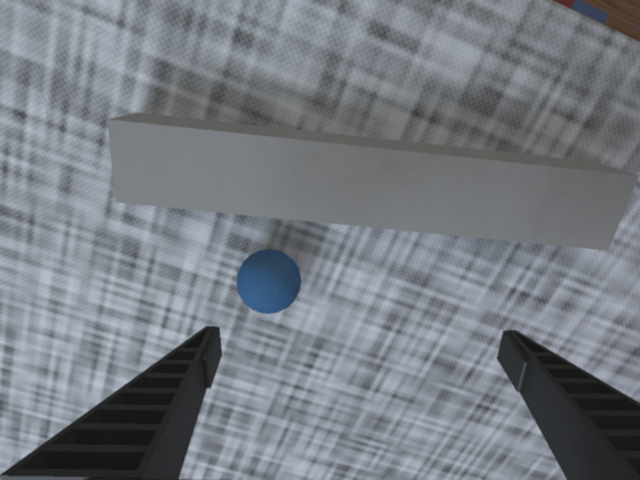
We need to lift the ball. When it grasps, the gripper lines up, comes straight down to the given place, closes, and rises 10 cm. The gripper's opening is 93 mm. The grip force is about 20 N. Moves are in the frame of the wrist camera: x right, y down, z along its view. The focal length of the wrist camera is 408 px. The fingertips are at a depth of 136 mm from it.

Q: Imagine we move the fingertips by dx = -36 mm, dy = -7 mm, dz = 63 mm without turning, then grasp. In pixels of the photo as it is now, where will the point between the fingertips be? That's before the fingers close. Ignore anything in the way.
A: (273, 296)

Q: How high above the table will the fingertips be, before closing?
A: 17 mm

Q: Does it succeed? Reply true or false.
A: true
